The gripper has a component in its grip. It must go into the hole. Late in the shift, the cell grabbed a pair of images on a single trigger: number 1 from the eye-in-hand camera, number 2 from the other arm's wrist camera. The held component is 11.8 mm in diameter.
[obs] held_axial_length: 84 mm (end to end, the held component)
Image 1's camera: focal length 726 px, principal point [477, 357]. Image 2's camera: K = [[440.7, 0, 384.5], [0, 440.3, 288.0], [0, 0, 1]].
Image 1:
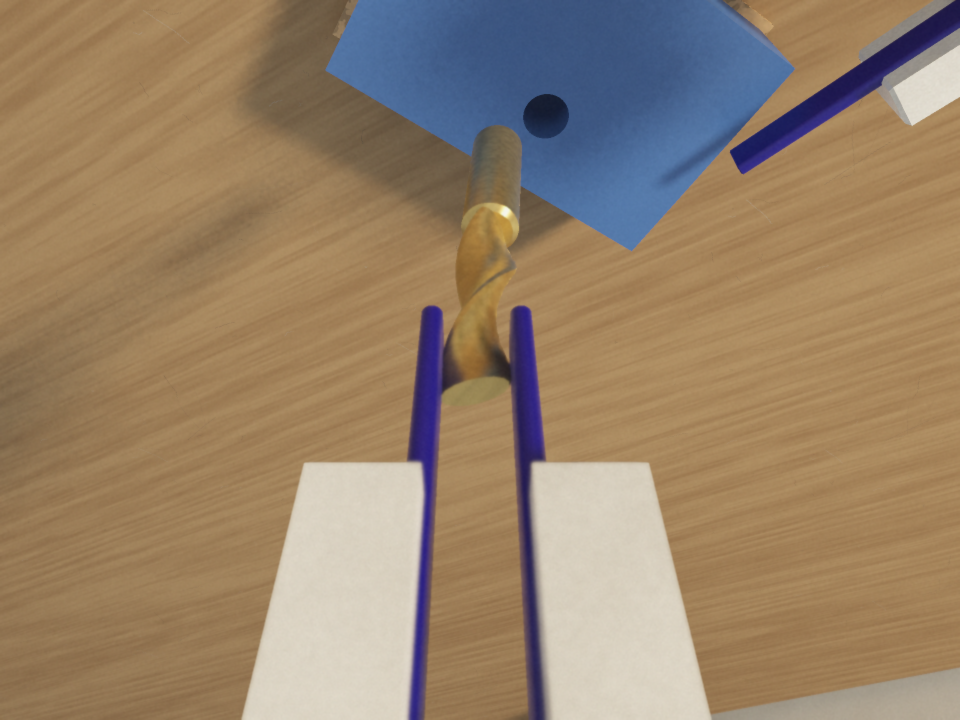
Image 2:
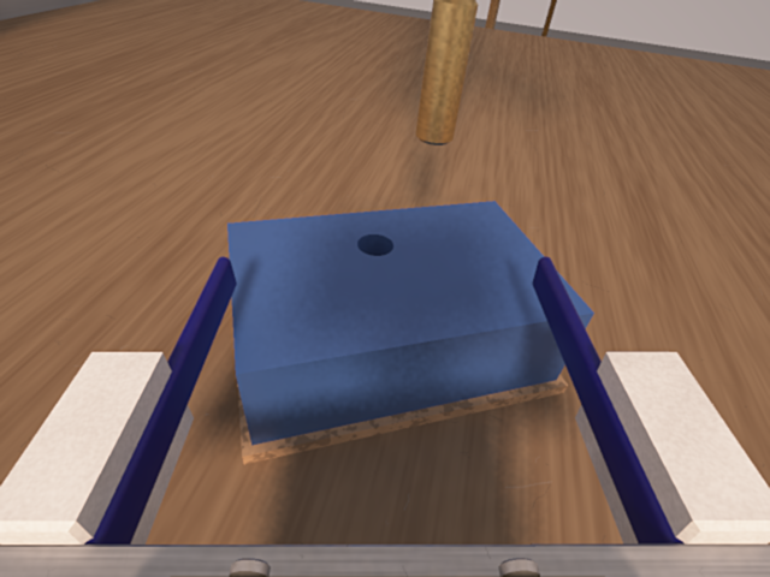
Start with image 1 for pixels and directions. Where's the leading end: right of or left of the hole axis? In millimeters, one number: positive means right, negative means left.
-13.2

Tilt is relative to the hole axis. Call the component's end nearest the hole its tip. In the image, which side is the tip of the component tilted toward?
Right

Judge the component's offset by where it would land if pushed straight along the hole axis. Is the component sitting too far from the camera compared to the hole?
No

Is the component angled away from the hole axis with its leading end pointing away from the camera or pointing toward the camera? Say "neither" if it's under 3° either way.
neither

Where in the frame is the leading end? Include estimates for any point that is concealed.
[497, 146]

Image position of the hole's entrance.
[545, 116]

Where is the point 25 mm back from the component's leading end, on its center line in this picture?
[492, 199]

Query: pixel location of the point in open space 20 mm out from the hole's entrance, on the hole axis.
[549, 146]

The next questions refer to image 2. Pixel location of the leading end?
[433, 139]

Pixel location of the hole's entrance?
[375, 244]

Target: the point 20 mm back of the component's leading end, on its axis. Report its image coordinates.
[444, 70]

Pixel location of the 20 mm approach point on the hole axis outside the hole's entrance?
[379, 195]

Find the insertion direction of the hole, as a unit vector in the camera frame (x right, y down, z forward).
[-0.08, 0.74, 0.66]

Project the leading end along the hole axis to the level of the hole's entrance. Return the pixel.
[417, 239]

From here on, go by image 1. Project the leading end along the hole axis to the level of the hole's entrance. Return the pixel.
[497, 88]

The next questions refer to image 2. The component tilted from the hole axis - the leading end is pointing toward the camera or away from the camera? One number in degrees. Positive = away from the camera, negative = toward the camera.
-3

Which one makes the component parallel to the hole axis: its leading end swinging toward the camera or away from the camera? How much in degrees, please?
Away, 3°
